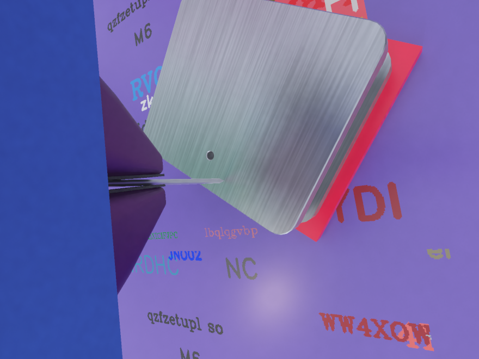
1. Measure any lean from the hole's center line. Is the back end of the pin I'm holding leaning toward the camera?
No.

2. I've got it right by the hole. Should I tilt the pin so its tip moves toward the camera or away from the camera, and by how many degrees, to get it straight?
Tip away from the camera, 5°

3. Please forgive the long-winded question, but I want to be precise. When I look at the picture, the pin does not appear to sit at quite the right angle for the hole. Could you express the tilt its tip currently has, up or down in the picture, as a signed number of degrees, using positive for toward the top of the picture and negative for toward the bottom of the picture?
-3°

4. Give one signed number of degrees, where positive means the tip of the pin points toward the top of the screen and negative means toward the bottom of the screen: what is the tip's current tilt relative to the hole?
-3

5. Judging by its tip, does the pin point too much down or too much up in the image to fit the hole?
down

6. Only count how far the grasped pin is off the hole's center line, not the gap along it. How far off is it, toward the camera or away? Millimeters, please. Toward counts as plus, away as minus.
+6.4 mm

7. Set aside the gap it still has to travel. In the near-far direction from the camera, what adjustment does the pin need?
Move it farther from the camera.

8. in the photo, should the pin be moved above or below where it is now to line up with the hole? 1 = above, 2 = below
1

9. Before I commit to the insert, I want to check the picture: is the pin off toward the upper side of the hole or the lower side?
It's off toward the lower side in the picture.

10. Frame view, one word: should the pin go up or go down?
up
